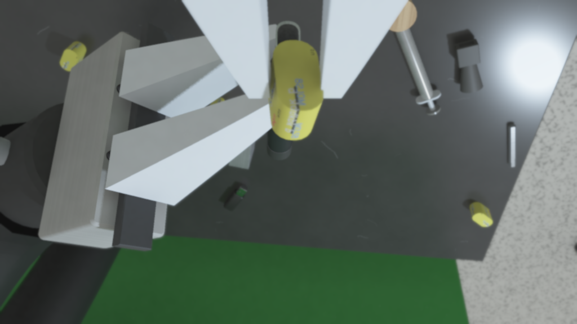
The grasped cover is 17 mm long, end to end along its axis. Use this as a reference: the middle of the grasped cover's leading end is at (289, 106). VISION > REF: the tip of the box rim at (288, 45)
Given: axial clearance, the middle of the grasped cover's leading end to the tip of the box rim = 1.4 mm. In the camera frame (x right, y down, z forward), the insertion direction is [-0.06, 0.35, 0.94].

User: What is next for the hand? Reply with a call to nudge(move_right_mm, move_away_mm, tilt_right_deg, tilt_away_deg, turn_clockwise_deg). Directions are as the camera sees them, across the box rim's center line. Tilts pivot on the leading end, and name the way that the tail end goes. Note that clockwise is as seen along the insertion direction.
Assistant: nudge(-2.7, 23.8, -4, -6, 6)
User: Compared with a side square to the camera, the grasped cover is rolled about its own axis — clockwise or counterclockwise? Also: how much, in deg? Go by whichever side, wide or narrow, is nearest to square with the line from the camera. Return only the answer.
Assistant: counterclockwise, 18°
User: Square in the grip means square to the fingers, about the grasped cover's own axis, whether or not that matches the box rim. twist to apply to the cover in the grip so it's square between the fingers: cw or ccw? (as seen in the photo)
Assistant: cw
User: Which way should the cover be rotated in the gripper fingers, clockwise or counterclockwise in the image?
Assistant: Clockwise
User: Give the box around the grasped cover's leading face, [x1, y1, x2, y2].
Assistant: [267, 75, 312, 140]
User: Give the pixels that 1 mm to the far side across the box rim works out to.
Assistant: 2.5
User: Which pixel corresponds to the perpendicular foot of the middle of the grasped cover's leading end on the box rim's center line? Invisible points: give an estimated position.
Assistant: (288, 42)
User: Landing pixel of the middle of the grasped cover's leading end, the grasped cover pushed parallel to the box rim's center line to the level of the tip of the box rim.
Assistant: (289, 108)
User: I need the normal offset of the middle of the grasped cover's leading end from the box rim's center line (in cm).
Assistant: 2.39 cm
